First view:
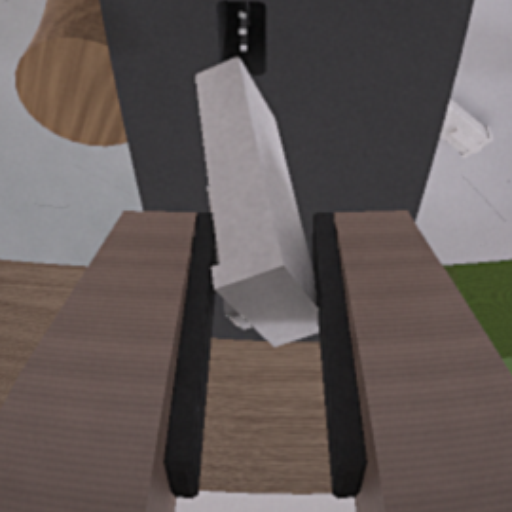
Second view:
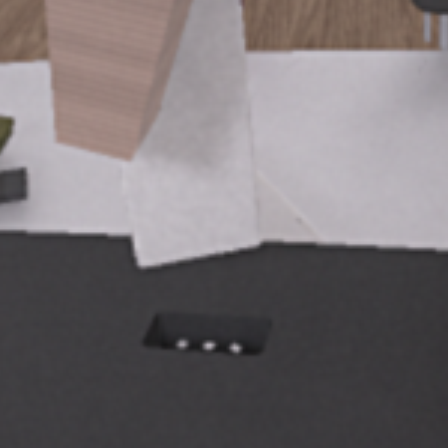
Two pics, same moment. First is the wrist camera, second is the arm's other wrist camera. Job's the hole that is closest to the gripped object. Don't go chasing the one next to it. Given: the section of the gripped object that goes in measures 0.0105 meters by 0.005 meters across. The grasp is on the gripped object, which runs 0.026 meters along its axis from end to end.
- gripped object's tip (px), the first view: x=236, y=97
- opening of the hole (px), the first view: x=242, y=39
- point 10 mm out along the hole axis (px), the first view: x=235, y=97
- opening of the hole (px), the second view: x=207, y=332
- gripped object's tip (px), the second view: x=195, y=239
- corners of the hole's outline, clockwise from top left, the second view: x=156, y=311, x=274, y=318, x=262, y=356, x=139, y=347
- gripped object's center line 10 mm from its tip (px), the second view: x=183, y=145
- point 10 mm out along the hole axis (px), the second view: x=197, y=237
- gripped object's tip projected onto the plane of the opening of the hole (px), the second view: x=205, y=333
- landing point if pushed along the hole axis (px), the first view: x=242, y=40
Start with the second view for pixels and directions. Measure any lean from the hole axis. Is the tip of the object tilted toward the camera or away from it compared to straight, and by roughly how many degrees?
Away from the camera, 12°
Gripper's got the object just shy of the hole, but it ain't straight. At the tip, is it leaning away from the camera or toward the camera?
Away
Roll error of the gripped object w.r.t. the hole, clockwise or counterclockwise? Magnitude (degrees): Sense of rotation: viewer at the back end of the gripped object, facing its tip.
22° counterclockwise
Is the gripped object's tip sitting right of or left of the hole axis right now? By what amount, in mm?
0.2 mm left
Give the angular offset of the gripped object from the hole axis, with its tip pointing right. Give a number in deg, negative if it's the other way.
1
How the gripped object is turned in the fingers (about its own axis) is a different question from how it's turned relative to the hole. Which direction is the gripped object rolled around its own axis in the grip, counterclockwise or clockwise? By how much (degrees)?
22° counterclockwise
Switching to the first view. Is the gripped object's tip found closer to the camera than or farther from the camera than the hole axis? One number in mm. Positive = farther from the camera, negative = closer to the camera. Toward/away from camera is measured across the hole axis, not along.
0.1
